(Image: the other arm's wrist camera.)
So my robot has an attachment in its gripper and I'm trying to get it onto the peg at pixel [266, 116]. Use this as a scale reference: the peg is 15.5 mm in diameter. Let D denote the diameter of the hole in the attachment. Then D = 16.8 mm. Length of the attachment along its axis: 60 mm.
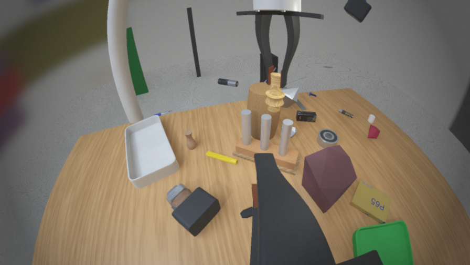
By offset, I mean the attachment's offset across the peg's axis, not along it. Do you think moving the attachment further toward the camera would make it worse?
No

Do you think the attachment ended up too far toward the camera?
No

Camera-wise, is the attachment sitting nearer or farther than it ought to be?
farther

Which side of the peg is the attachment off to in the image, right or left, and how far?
Right, 11 mm
